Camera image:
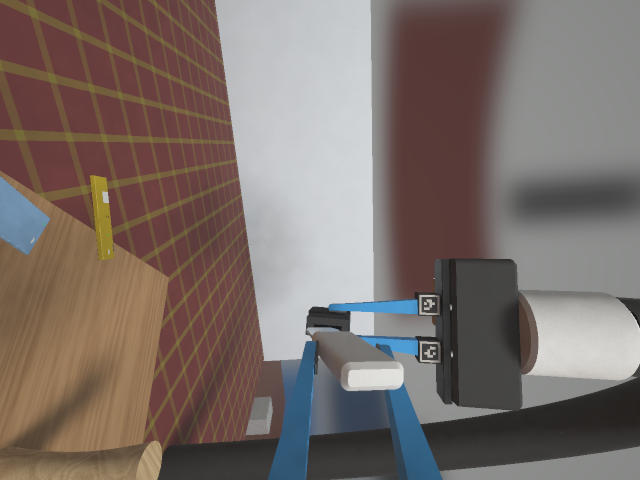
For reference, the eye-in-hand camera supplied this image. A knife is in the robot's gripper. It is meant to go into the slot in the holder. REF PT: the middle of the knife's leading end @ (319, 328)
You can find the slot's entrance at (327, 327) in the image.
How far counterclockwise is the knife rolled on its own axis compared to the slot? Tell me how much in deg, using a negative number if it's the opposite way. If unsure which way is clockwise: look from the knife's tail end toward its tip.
2
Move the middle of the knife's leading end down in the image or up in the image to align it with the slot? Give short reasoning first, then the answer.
Tip at (319, 328), slot at (327, 327)
Gap along the axis ≈ 31.2 mm
Pushed straight in, it lands at (323, 320)
Its miss has a component of 7.1 px up in the image
Scale that way ≈ 1.39 px/mm
Offset = 7.1 / 1.39 = 5.1 mm
Answer: Down
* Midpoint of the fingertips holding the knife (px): (347, 346)
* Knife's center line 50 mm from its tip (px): (340, 346)
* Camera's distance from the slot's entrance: 23.4 cm
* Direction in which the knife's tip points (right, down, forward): [-0.20, 0.10, 0.97]
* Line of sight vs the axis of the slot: 11°
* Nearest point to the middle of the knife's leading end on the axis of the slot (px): (323, 336)
